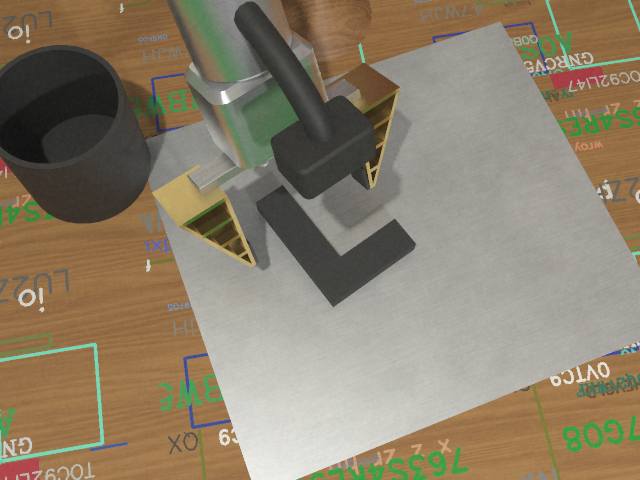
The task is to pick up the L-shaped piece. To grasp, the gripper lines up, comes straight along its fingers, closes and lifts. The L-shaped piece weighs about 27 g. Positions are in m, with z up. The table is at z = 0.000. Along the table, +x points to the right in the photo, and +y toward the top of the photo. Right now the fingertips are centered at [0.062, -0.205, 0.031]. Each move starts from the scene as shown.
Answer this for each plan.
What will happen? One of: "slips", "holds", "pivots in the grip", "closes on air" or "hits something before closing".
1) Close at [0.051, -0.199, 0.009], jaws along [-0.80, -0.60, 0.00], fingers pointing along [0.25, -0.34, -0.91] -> holds
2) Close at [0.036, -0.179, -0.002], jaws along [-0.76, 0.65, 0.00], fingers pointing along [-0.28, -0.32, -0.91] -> hits something before closing
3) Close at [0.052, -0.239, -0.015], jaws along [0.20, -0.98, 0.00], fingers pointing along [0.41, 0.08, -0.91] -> hits something before closing
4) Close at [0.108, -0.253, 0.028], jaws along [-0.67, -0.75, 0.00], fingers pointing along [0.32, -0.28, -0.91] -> closes on air
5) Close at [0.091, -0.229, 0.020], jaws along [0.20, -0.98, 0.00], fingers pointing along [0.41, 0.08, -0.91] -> closes on air
